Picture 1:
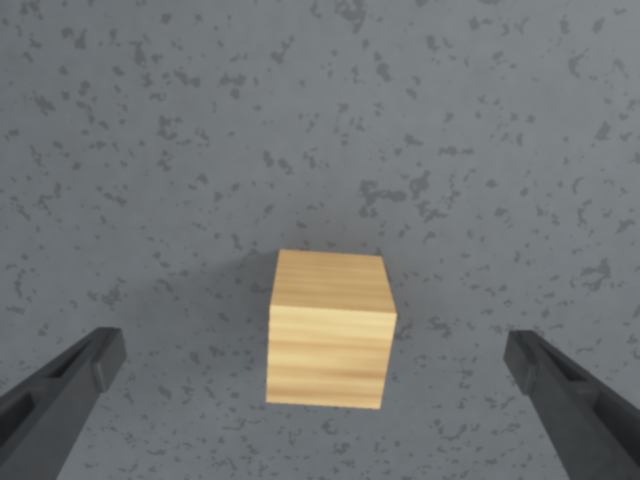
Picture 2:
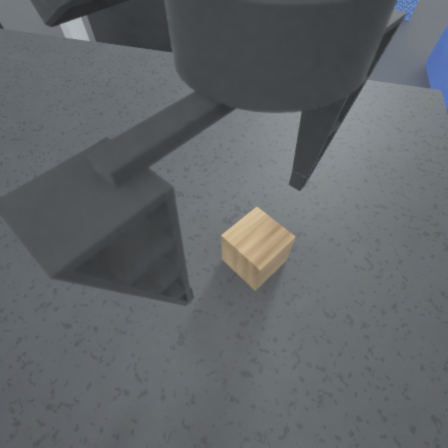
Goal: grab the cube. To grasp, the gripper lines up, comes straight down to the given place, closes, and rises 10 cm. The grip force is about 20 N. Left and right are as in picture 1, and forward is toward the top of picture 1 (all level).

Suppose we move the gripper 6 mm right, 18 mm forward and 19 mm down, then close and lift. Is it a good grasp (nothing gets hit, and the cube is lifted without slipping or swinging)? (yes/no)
no

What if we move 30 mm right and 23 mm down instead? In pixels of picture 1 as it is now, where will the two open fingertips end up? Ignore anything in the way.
(241, 299) and (570, 301)

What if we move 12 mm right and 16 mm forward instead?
(158, 293) and (559, 296)
